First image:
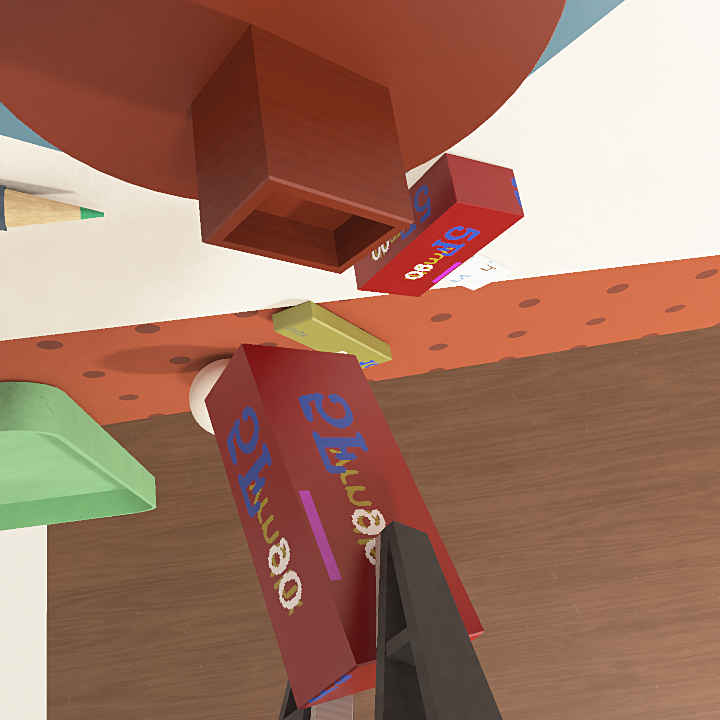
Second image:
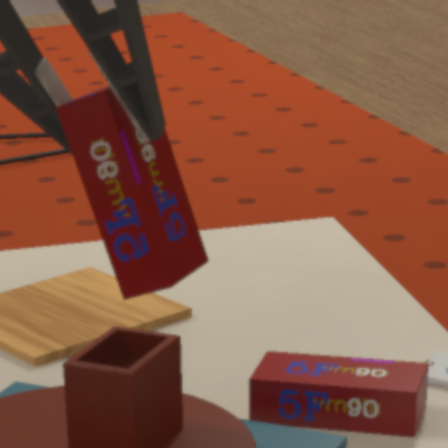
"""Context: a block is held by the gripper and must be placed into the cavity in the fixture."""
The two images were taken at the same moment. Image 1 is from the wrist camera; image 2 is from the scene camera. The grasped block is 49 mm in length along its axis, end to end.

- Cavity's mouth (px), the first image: (310, 233)
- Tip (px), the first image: (281, 375)
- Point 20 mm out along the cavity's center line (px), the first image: (325, 348)
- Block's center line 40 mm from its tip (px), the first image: (369, 604)
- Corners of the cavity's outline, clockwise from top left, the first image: (222, 240), (274, 190), (395, 226), (338, 267)
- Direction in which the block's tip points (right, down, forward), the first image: [-0.36, -0.77, 0.53]
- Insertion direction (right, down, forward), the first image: [-0.14, -0.94, 0.32]
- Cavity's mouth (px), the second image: (122, 348)
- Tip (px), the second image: (167, 280)
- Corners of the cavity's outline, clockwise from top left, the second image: (74, 360), (117, 329), (169, 336), (128, 368)
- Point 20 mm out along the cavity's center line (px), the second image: (119, 274)
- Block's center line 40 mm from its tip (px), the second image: (113, 125)
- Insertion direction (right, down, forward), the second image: [0.06, 0.86, 0.50]
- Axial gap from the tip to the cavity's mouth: 0.0198 m
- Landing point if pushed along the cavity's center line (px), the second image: (169, 354)
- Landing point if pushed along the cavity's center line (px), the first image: (269, 269)
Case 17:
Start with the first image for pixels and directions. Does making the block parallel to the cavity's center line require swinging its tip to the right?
Yes
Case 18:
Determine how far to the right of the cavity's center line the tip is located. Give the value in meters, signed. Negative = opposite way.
-0.0076
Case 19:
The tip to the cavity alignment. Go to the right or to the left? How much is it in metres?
Right, 0.0076 m
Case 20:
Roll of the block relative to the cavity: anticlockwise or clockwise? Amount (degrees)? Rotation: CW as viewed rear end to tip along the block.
Anticlockwise, 0.7 degrees
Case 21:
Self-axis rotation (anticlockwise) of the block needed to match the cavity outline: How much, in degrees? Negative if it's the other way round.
-0.7
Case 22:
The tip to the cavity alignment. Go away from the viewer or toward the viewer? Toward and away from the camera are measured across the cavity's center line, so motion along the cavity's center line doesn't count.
Toward
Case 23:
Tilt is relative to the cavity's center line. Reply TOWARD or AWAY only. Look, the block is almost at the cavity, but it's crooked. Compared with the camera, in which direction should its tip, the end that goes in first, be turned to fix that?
TOWARD
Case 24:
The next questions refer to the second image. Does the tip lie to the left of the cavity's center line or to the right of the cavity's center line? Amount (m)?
Right, 0.0120 m
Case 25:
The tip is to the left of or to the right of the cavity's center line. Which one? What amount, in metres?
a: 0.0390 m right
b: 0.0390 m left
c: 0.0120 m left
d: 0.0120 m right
d
